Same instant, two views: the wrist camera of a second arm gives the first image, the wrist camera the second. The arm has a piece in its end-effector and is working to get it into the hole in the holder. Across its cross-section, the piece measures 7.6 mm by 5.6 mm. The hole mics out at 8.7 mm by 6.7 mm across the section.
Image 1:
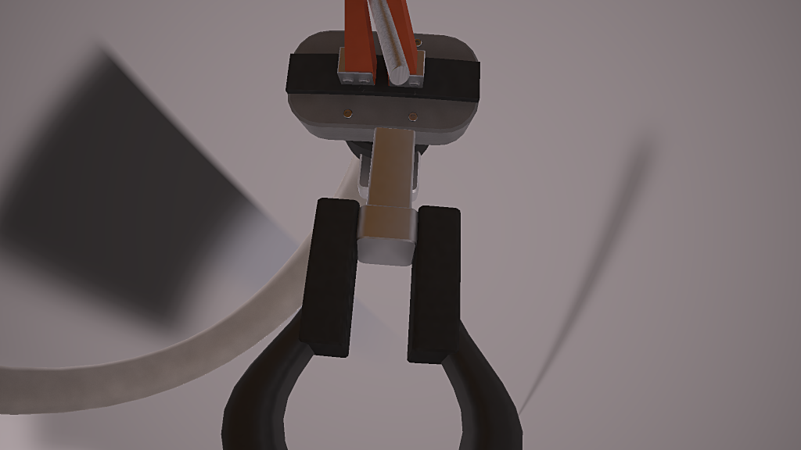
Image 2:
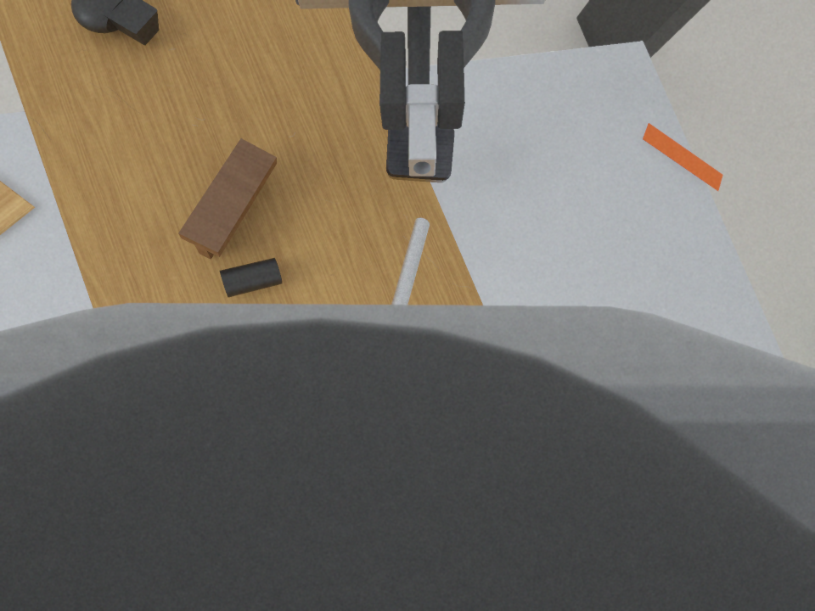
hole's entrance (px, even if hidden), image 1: [394, 142]
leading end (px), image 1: [399, 75]
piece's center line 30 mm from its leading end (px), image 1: [381, 13]
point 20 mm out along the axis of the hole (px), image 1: [398, 86]
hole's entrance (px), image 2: [422, 168]
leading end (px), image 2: [422, 222]
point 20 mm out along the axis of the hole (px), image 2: [422, 216]
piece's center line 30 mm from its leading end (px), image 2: [401, 296]
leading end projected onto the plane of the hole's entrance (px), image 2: [422, 173]
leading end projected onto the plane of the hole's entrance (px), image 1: [395, 133]
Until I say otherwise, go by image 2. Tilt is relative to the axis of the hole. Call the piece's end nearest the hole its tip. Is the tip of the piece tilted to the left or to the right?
The tip is tilted to the right.
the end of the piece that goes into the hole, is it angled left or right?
right
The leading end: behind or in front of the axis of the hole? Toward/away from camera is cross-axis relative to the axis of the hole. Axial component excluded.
behind
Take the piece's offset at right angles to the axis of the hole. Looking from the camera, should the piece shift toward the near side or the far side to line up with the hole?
Near side
